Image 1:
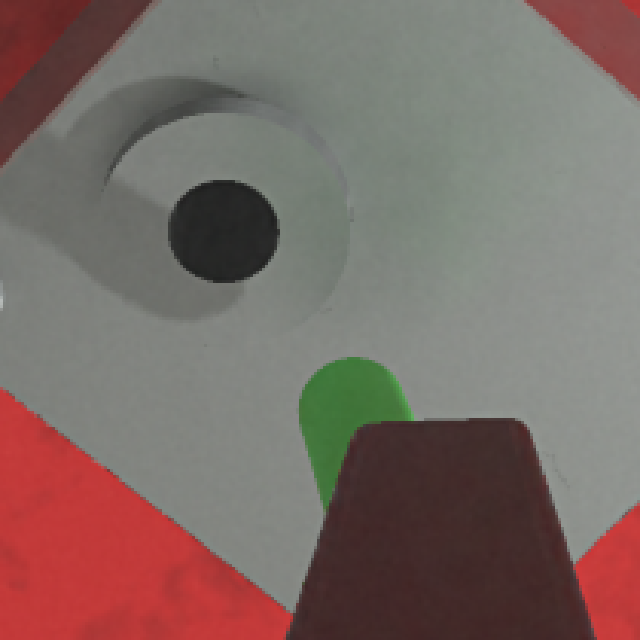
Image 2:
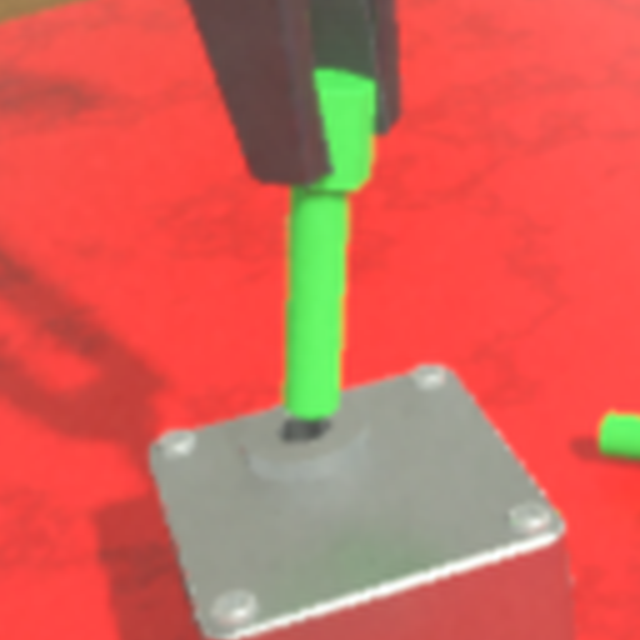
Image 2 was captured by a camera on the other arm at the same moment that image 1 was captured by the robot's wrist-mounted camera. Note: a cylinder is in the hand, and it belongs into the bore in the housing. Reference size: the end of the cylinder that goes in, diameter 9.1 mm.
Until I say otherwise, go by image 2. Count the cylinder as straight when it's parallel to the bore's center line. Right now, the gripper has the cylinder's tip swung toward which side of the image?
Left
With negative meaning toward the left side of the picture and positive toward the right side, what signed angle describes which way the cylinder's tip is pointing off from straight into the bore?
-12°
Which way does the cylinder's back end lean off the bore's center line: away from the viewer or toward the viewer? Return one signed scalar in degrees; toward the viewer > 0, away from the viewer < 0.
-3
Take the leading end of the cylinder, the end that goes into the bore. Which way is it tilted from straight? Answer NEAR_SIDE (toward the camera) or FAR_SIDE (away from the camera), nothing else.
NEAR_SIDE
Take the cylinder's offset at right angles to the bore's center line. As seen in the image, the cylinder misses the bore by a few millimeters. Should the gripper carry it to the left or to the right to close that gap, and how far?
To the left, 1.8 mm
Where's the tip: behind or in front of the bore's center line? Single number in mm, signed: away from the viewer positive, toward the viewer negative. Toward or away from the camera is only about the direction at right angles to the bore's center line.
-15.3
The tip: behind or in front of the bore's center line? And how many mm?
15.3 mm in front
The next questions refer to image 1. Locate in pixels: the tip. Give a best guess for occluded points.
[350, 407]
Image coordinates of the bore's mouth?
[223, 231]
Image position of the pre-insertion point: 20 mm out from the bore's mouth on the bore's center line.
[207, 335]
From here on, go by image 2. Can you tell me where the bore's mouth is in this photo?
[303, 428]
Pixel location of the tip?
[310, 408]
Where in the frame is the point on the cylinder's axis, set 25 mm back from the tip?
[316, 267]
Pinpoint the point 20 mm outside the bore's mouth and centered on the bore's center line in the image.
[283, 329]
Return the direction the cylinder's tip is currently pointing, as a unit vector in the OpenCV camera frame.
[-0.11, 0.91, 0.41]
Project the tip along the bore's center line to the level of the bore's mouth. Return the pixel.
[323, 469]
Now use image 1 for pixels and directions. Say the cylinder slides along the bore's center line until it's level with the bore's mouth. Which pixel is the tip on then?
[352, 340]
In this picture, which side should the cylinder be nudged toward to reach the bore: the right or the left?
It should be nudged toward the left.
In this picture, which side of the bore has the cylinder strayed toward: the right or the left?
It has strayed toward the right.
